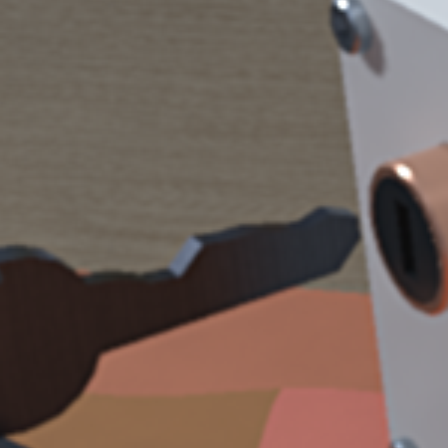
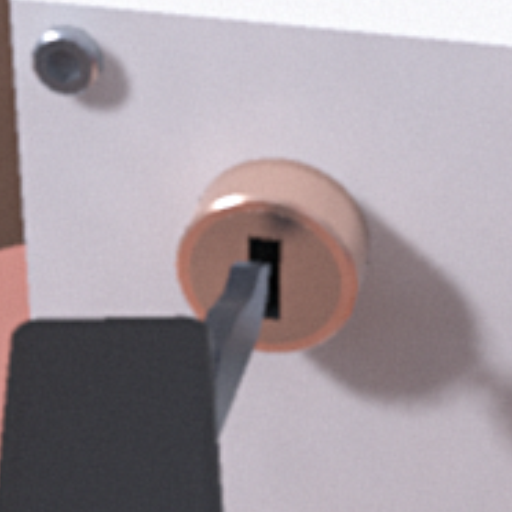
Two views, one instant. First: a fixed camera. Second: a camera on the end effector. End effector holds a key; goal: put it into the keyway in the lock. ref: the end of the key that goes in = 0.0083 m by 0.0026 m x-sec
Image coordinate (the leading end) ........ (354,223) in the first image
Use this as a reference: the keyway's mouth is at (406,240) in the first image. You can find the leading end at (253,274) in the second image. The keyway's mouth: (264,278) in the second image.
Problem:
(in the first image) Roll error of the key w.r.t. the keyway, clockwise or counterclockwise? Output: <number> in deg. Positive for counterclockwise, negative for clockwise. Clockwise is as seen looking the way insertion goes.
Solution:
0
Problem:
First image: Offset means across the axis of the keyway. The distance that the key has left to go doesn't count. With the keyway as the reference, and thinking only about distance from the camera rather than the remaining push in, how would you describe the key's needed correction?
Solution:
Further from the camera
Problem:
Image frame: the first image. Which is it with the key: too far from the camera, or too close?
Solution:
Too close to the camera, 2 mm.
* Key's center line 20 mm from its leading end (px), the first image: (179,282)
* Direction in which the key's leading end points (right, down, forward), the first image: [0.81, -0.28, 0.51]
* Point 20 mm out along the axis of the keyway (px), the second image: (213,404)
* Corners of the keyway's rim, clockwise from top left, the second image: (248,235), (282,239), (280,320), (247,316)
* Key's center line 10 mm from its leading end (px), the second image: (227,336)
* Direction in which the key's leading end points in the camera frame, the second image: [0.26, -0.52, 0.82]
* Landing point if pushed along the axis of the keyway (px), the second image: (266,241)
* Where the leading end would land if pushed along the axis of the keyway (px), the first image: (402,206)
